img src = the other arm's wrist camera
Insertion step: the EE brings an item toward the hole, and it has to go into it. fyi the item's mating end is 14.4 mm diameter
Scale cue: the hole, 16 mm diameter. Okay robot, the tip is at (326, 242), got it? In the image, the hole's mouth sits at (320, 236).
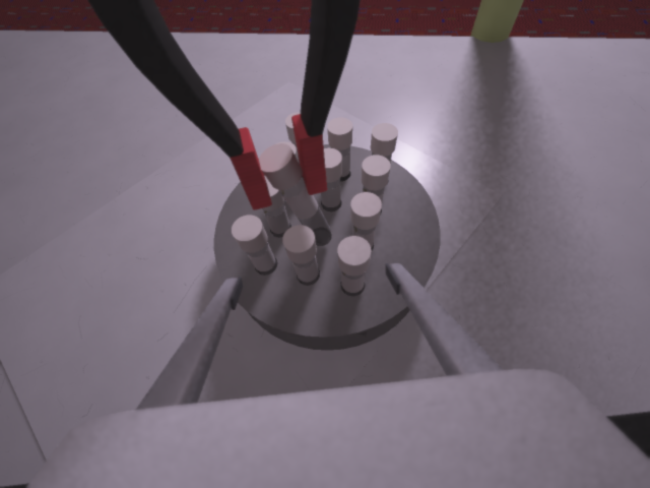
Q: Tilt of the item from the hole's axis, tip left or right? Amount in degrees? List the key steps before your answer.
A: Tip at (326, 242)
50 mm back along its center line: (300, 200)
If it were straight, that would be at (321, 197)
The difference has a component of 20.5 px left
At about 1.8 px/mm, that's 20.5 / 1.8 = 11.4 mm
Its top leans asin(11.4 / 50) = 13° that way, so its tip points right
Answer: right, 13°

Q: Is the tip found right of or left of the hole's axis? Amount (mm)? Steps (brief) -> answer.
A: Tip at (326, 242), hole at (320, 236)
Gap along the axis ≈ 3.2 mm
Pushed straight in, it lands at (326, 244)
Its miss has a component of 5.0 px right
Scale that way ≈ 1.4 px/mm
Offset = 5.0 / 1.4 = 3.6 mm
Answer: right, 3.6 mm

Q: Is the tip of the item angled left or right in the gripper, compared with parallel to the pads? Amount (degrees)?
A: right, 13°

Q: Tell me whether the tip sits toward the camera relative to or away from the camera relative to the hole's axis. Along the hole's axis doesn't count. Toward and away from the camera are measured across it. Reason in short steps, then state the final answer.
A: Tip at (326, 242), hole at (320, 236)
Gap along the axis ≈ 3.2 mm
Pushed straight in, it lands at (326, 244)
Its miss has a component of 8.9 px toward the camera
Scale that way ≈ 1.21 px/mm
Offset = 8.9 / 1.21 = 7.4 mm
Answer: toward
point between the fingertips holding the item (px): (287, 189)
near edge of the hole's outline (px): (321, 246)
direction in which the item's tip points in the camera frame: [0.29, 0.47, 0.84]
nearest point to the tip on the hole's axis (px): (320, 234)
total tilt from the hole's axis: 13°
